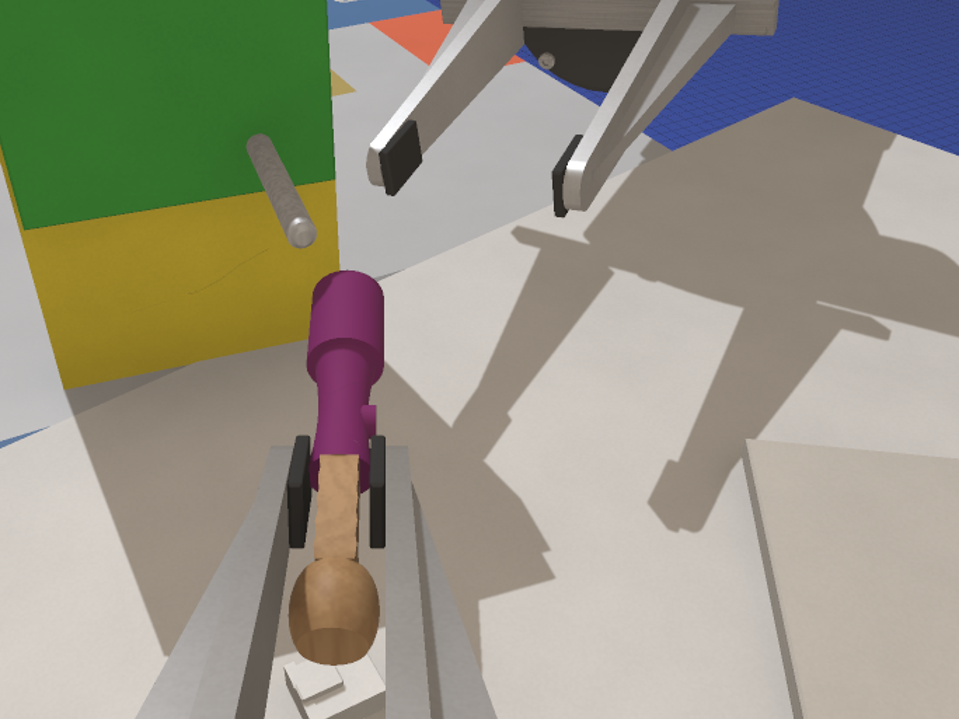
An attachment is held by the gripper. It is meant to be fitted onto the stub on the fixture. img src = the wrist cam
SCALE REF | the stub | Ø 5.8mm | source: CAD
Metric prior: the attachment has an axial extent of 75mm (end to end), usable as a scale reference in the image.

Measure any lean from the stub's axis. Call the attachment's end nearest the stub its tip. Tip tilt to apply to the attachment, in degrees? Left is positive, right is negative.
+19°
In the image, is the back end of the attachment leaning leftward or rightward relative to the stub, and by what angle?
Leftward, 19°
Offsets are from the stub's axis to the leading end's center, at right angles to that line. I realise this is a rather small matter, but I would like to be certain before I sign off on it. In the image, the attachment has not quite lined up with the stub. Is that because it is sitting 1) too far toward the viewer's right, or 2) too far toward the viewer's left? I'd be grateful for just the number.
1
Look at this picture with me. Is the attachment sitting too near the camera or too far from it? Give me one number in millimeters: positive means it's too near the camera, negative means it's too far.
-15.4 mm
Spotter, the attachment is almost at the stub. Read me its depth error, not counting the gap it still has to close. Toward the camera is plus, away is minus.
-15.4 mm
